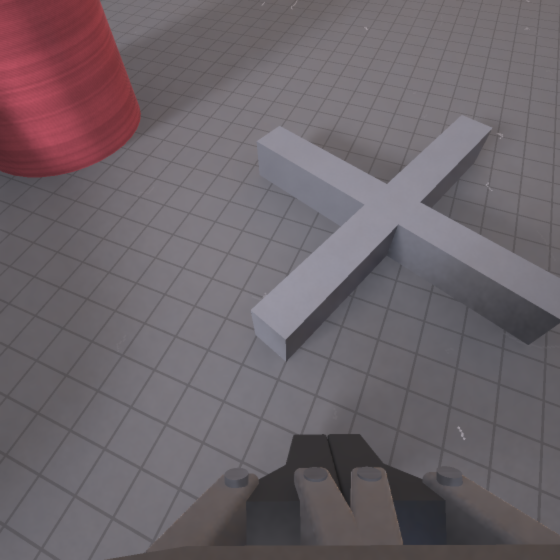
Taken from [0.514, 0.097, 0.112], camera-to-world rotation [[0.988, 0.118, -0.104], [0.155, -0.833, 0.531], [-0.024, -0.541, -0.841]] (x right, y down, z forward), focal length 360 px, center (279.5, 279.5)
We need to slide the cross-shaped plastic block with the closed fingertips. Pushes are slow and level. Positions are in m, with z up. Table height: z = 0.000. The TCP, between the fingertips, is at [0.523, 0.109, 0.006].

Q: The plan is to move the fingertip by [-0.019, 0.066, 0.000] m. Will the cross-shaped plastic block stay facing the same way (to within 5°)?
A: No

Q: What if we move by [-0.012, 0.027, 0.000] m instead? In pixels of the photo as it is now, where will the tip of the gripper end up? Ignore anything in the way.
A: [296, 359]

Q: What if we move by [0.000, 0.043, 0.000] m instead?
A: [338, 317]
